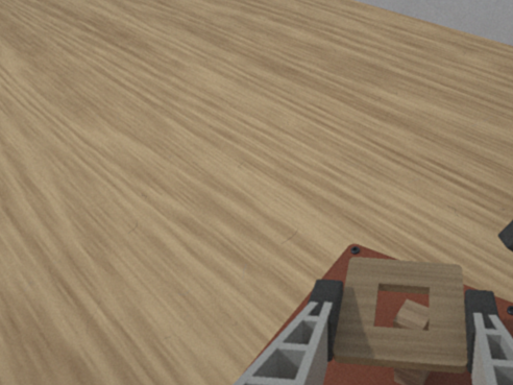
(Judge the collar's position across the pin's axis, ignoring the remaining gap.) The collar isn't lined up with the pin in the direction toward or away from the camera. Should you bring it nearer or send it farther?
Farther

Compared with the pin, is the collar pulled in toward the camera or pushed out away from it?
Pulled in

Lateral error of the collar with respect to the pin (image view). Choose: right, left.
Left

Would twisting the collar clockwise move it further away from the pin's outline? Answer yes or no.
No

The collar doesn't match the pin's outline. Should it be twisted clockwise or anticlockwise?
clockwise

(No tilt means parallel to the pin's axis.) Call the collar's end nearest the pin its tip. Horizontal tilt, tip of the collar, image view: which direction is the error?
Left

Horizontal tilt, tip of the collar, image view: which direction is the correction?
Right
